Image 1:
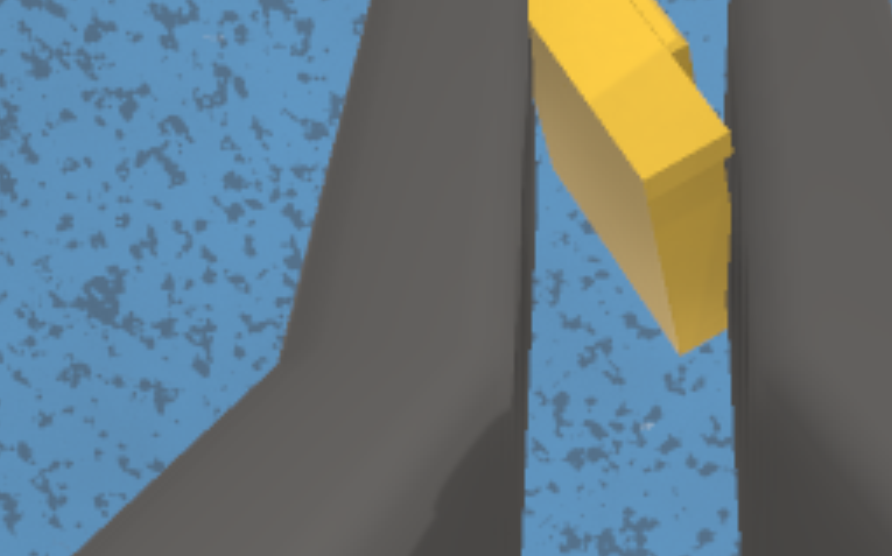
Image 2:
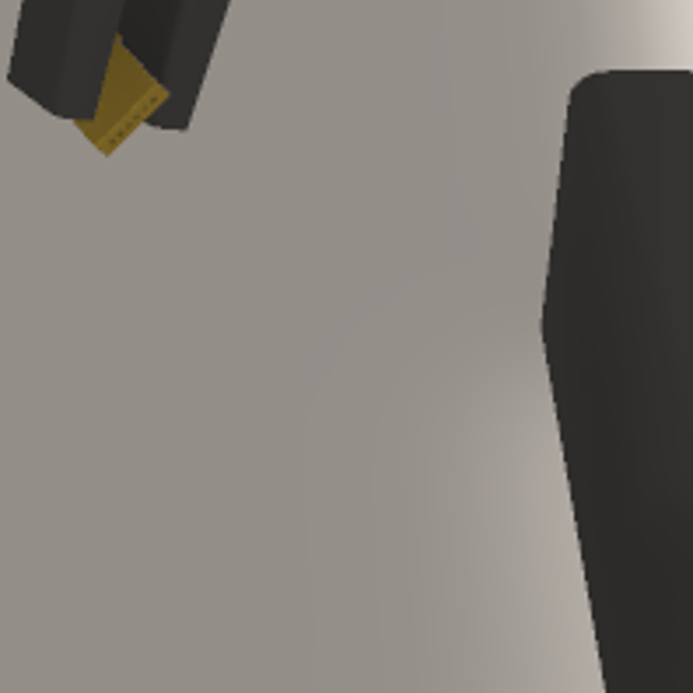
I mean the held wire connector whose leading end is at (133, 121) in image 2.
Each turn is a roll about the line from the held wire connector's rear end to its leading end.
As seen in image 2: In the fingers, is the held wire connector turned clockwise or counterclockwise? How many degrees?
30° clockwise

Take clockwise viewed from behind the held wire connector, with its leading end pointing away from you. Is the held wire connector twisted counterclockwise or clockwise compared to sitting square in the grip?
Counterclockwise

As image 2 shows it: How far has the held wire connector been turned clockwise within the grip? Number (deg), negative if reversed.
30
